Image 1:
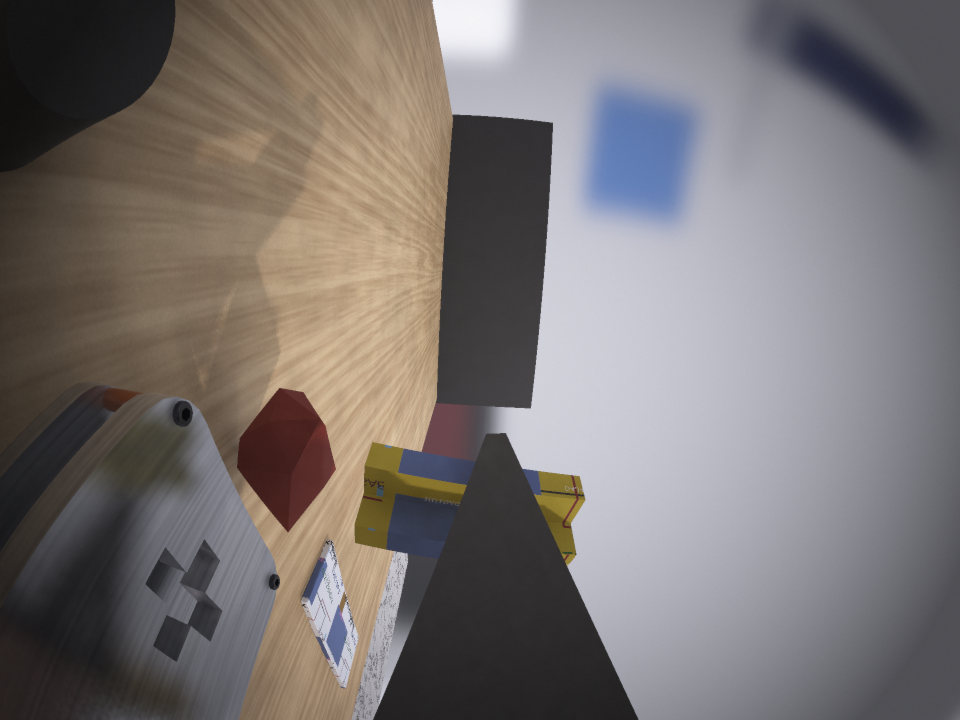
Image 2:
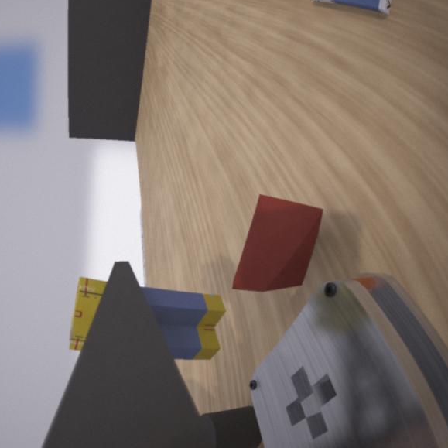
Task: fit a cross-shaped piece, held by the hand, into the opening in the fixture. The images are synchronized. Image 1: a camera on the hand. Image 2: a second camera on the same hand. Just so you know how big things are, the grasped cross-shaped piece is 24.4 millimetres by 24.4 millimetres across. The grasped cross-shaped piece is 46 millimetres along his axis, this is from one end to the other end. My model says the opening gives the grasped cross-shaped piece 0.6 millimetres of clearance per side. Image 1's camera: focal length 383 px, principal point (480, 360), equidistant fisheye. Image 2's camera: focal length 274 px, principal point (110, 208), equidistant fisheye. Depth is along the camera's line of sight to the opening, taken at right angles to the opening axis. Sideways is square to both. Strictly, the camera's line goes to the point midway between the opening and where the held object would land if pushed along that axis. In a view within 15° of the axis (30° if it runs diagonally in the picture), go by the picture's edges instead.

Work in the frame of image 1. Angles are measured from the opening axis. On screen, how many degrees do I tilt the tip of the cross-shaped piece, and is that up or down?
4°, down
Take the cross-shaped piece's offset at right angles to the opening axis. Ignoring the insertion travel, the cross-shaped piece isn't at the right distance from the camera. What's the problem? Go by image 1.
It's too far from the camera.
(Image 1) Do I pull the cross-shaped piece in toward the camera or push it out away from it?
Pull it in toward the camera, 18 mm.
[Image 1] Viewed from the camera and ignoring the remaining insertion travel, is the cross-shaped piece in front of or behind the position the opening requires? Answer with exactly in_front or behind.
behind
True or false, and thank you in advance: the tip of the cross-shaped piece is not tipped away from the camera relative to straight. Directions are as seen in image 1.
True
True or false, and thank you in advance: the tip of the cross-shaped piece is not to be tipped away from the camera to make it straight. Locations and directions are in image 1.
False
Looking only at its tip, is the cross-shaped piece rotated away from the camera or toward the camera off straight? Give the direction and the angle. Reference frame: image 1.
Toward the camera, 8°
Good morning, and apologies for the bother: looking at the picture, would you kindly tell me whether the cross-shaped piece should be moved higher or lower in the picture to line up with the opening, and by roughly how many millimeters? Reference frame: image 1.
Lower, by 32 mm
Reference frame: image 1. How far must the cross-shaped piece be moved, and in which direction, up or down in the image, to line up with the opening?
32 mm down
